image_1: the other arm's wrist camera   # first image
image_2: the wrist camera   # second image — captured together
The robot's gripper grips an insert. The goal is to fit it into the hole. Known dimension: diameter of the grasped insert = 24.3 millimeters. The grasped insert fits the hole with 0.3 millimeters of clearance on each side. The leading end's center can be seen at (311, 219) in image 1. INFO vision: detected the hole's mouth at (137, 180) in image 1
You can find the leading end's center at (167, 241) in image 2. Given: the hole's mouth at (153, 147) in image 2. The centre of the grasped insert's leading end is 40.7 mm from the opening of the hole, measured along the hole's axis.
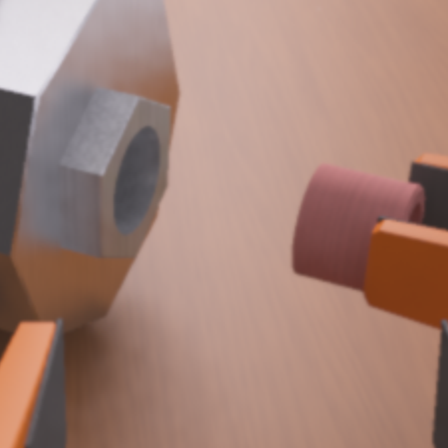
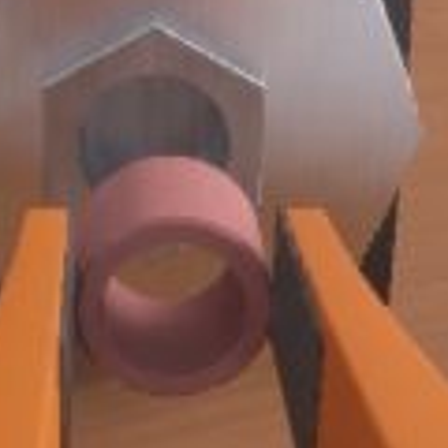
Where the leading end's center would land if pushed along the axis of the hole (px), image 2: (157, 142)
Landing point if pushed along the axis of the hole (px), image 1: (138, 176)
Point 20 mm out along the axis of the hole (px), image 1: (220, 201)
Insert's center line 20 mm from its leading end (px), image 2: (173, 306)
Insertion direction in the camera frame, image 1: [-0.91, -0.26, 0.31]
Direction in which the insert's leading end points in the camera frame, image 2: [0.02, -0.35, 0.93]
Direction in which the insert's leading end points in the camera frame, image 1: [-0.91, -0.26, 0.32]
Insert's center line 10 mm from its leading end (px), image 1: (355, 230)
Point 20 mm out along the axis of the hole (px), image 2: (158, 192)
